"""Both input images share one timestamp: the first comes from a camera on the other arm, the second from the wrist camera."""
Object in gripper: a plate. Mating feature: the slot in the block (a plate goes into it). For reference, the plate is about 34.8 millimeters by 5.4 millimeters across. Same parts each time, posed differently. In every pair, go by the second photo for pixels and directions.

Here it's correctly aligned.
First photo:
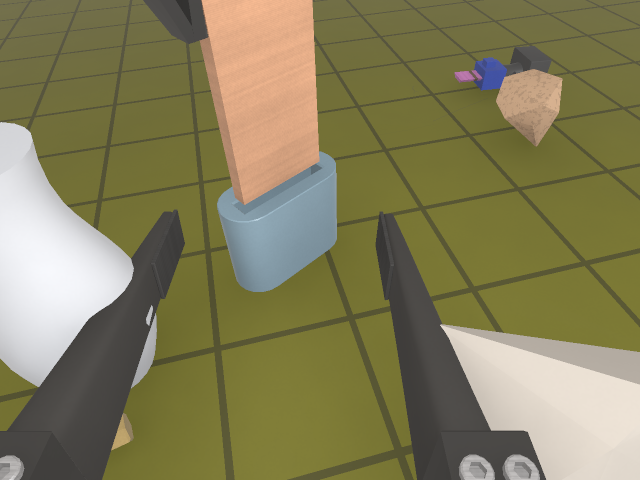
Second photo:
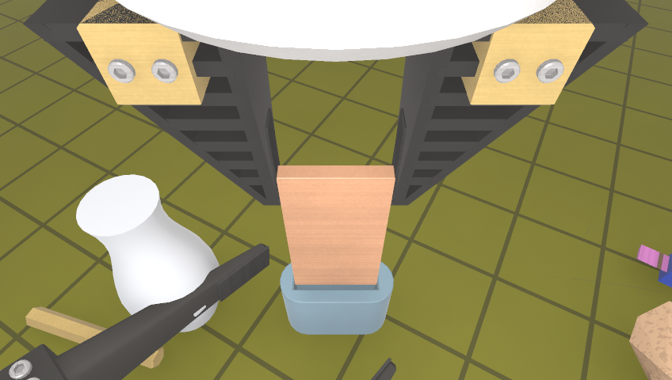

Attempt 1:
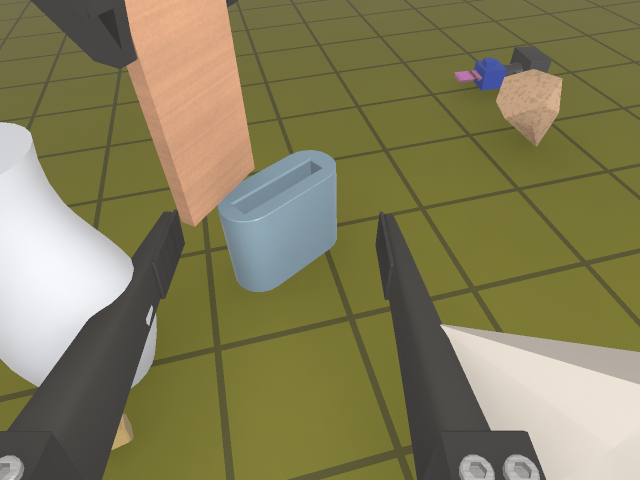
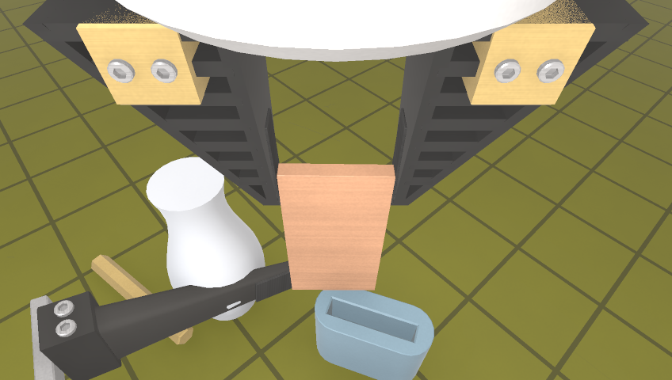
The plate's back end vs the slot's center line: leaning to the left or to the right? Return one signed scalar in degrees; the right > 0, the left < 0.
0.0

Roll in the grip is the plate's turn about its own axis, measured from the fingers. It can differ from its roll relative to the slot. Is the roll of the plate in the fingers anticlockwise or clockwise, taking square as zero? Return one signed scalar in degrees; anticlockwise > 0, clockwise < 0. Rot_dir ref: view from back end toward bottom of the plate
0.0

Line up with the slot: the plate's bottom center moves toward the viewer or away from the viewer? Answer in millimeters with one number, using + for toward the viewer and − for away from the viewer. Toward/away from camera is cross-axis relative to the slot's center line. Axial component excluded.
12.2

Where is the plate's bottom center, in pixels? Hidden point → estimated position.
(333, 284)

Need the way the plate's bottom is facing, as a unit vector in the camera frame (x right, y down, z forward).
[-0.02, 0.67, 0.74]

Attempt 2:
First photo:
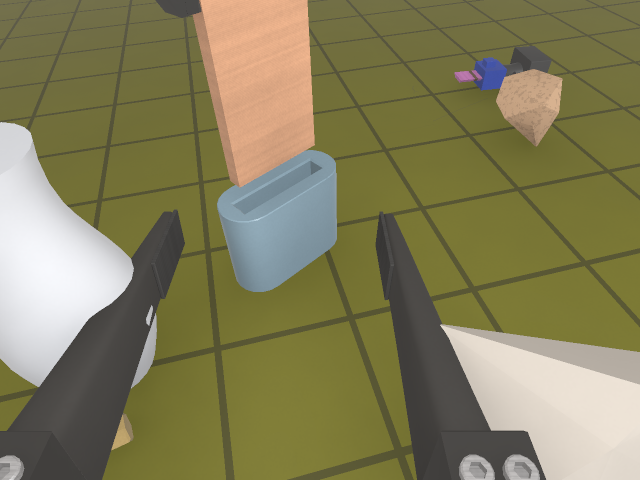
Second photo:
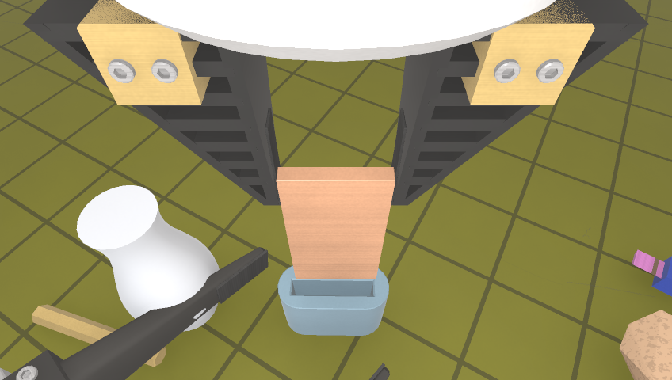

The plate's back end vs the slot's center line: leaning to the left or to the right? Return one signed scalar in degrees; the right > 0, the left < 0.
0.0

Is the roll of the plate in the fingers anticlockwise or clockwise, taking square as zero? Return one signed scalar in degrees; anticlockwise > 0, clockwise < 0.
0.0

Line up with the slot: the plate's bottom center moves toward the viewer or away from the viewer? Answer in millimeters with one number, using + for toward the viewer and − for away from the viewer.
3.7

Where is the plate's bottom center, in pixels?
(335, 273)

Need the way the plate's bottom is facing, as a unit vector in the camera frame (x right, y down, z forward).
[0.00, 0.59, 0.81]

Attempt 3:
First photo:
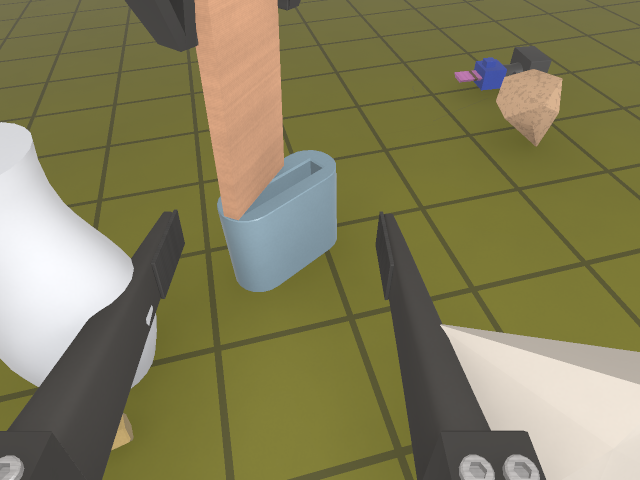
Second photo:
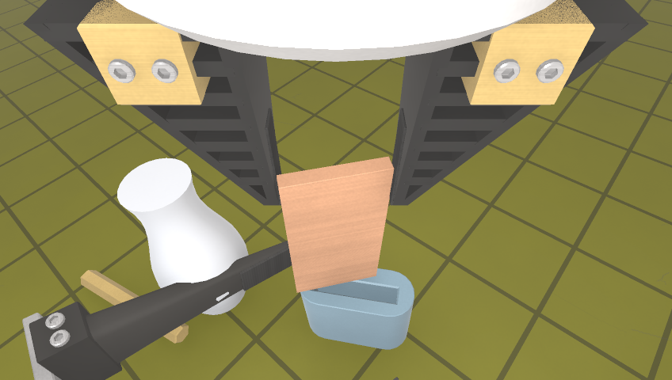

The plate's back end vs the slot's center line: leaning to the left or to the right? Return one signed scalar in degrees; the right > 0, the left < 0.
3.4

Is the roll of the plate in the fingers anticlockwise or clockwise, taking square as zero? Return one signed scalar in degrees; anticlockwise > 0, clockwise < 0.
12.9

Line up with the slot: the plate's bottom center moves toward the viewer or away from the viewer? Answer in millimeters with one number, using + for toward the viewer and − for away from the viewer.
4.7

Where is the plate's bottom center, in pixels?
(335, 278)

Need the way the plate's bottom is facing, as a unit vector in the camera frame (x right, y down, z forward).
[0.00, 0.63, 0.78]

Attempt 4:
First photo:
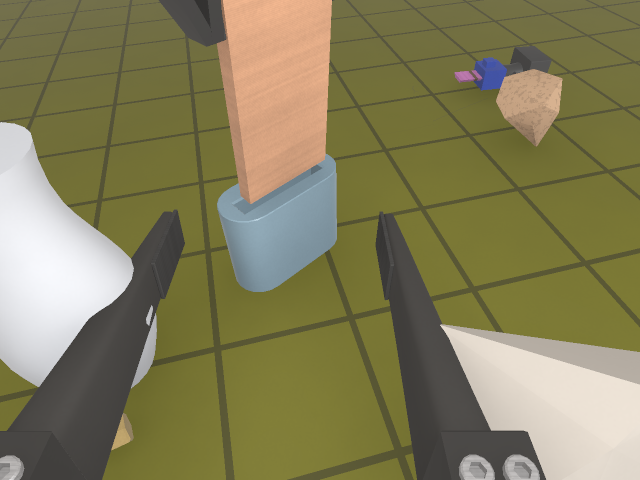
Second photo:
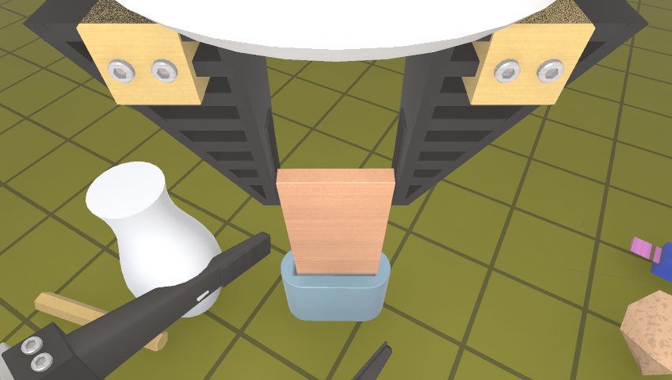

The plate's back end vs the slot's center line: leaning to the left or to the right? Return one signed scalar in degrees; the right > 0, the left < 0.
-0.5

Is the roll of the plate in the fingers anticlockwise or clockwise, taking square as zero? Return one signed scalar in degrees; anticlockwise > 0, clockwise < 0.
-0.2

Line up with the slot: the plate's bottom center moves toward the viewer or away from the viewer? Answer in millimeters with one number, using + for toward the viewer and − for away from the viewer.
-2.0

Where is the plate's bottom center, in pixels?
(337, 267)

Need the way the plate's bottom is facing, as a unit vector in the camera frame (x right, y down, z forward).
[0.01, 0.55, 0.83]
